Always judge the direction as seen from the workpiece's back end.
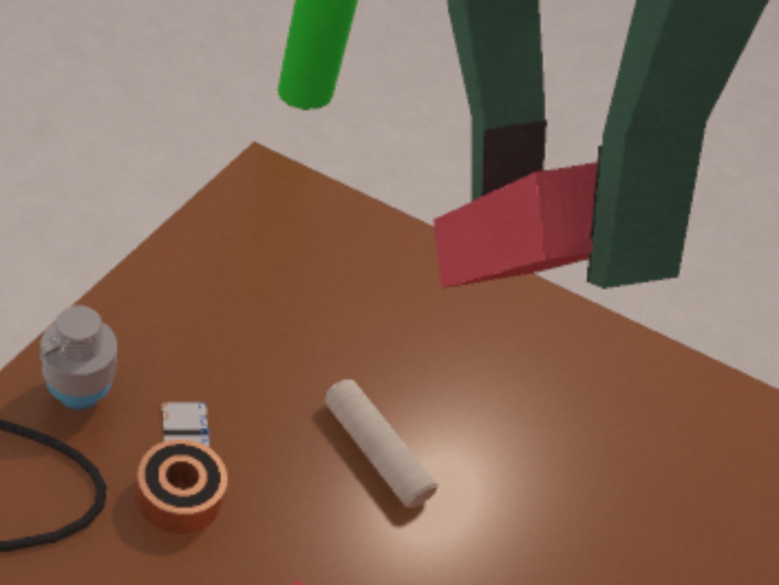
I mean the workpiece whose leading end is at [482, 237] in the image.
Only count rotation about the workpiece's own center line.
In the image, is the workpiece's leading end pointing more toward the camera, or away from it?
Toward
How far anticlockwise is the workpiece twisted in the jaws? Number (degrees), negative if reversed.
-19
